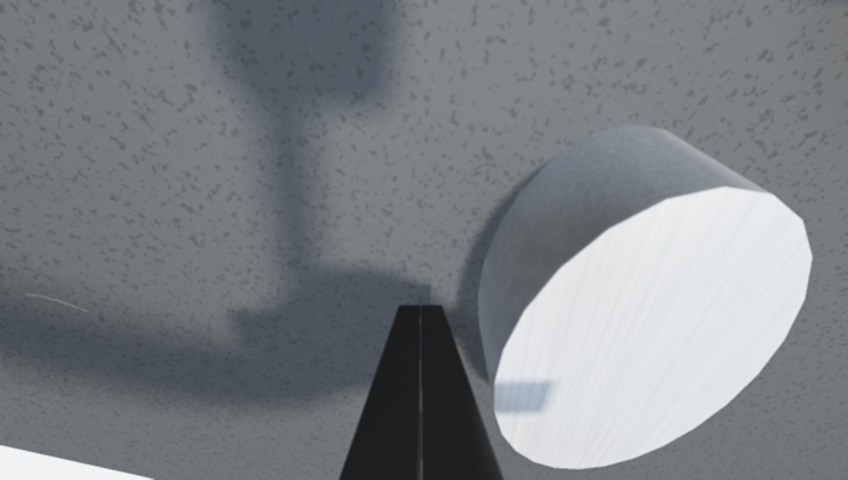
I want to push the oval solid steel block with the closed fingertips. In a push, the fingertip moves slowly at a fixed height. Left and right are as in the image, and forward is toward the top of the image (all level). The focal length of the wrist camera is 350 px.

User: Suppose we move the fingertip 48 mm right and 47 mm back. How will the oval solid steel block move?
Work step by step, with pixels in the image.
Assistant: The push goes from [420, 313] to [529, 383].
In the image, it goes mostly right.
The center of mass is at [599, 330]. Projected to the push's height, it's at [592, 316].
The push's line passes below the center of mass.
Pushing right, below the center of mass, turns it counterclockwise.
Answer: It slides, and turns counterclockwise by about 25° (seen from above).
